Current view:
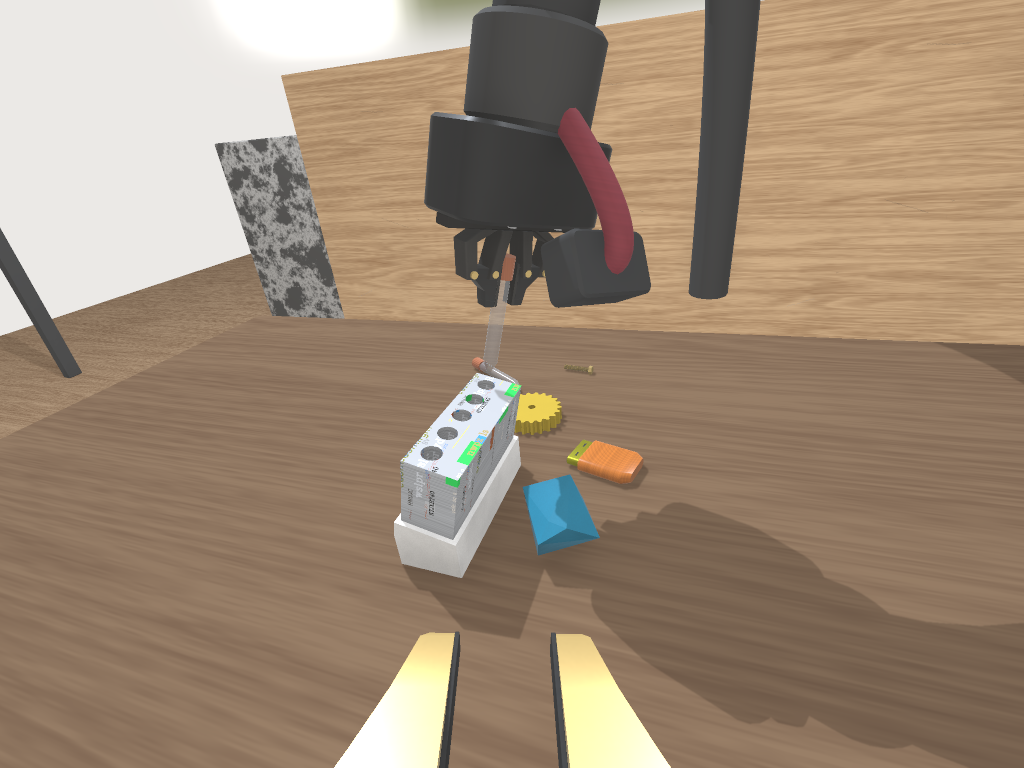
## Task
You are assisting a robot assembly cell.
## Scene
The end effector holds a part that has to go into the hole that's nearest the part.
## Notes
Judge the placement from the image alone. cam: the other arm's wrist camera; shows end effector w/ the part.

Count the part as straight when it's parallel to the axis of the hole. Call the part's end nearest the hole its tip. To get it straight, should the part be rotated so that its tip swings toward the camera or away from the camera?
Away from the camera
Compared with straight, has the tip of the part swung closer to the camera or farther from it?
closer
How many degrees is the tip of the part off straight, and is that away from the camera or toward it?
6°, toward the camera
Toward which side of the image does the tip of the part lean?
Left
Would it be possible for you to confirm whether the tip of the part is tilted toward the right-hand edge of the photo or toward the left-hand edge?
It is tilted toward the left-hand edge.
